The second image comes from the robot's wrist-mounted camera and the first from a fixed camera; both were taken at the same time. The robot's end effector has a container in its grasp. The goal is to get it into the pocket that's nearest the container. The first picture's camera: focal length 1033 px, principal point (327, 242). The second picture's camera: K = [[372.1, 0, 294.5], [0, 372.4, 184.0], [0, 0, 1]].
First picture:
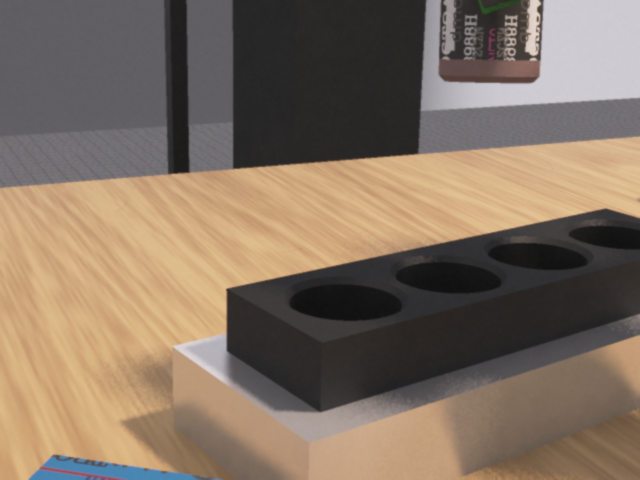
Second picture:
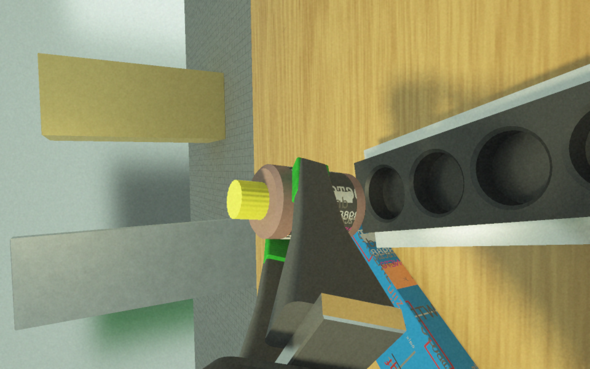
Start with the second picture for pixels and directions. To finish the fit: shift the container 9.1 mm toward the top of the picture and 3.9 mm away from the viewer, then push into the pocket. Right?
Not yet. Swing the container's rear end 6° toward the bottom of the picture and 3° away from the viewer, pivoting on its leading end. Then make that move, and guide it straight in.
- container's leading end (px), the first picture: (488, 82)
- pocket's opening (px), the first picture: (448, 273)
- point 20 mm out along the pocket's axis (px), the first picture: (452, 216)
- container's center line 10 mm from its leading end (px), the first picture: (489, 49)
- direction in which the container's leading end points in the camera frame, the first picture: [-0.02, 0.98, 0.18]
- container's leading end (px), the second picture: (346, 206)
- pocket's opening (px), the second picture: (434, 183)
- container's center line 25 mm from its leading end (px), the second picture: (302, 203)
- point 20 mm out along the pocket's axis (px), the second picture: (408, 184)
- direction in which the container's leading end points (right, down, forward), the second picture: [0.85, 0.08, 0.52]
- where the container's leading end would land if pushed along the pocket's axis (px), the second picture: (441, 198)
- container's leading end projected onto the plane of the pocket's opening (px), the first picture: (474, 279)

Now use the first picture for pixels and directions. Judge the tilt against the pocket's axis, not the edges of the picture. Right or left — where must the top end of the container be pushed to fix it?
It must be pushed to the right.

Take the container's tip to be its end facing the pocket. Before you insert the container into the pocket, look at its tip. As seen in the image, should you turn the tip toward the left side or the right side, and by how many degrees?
The left side, 2 degrees
